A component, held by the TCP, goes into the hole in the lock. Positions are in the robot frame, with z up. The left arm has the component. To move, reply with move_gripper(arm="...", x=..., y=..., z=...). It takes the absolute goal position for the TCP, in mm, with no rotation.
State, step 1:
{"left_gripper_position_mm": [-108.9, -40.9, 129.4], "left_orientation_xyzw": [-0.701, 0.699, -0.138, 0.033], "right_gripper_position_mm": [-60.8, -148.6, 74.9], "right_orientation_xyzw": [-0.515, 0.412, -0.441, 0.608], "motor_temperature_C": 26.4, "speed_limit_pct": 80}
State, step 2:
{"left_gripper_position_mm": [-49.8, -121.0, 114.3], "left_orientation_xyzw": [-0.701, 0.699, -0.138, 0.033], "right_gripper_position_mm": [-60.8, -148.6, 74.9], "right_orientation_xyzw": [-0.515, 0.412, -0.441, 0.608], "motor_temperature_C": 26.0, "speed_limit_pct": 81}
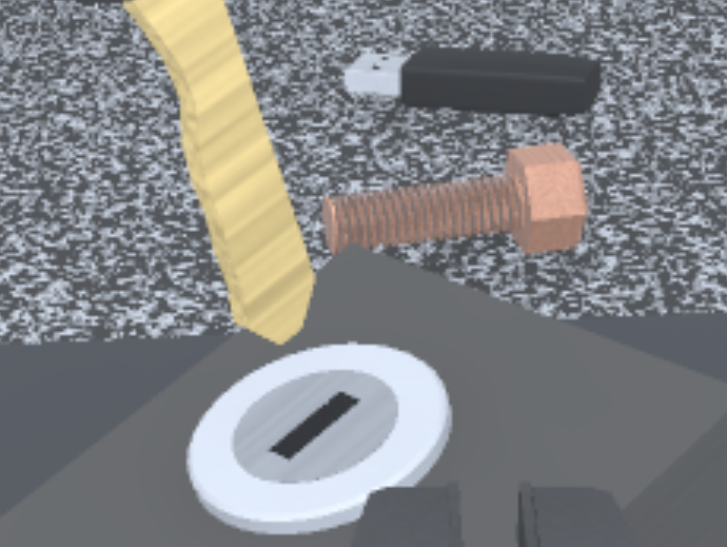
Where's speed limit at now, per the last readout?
81%

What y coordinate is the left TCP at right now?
-121.0
